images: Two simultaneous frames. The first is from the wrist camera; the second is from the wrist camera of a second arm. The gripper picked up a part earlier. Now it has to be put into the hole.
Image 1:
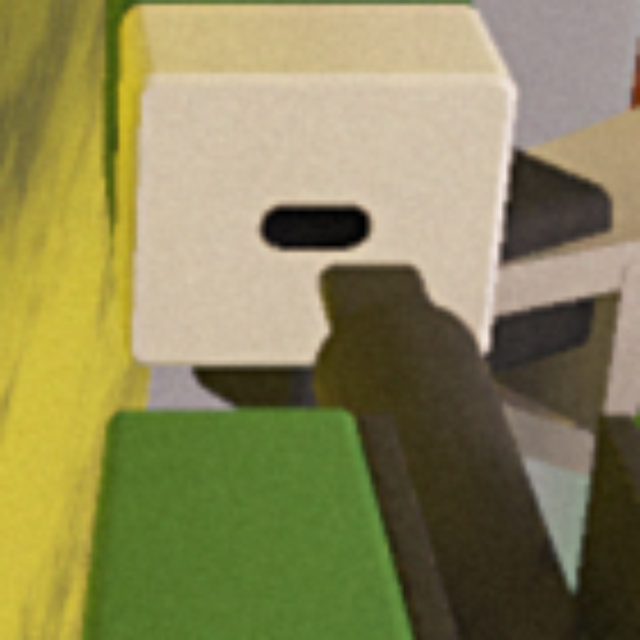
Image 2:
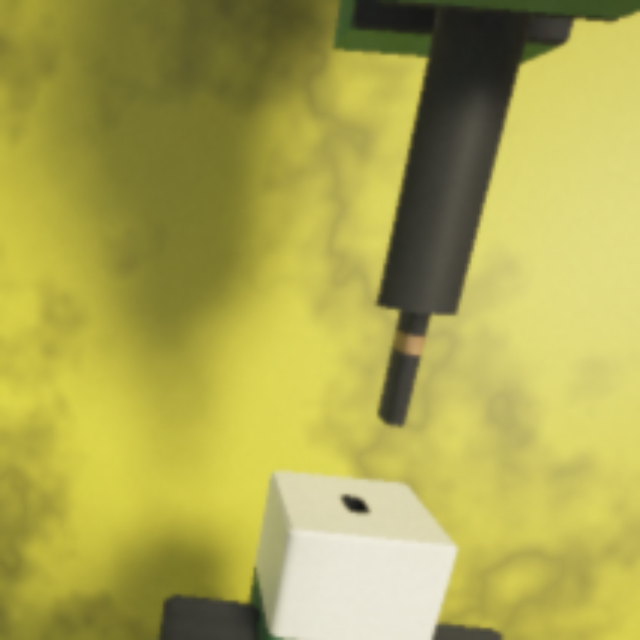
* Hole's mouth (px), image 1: (315, 227)
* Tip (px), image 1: (369, 279)
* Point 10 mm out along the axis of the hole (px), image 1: (340, 313)
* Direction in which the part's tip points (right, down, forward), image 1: [0.00, -0.54, 0.84]
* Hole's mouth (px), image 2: (355, 504)
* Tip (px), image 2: (390, 420)
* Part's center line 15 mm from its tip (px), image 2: (432, 238)
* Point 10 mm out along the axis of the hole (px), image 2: (378, 400)
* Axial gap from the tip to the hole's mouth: 0.86 cm
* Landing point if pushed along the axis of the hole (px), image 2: (369, 510)
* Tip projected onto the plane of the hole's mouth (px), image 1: (346, 206)

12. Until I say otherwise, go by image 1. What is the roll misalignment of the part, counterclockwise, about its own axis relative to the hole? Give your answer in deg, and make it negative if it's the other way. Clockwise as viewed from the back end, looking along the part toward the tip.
0

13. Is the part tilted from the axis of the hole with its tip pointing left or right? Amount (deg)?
0°
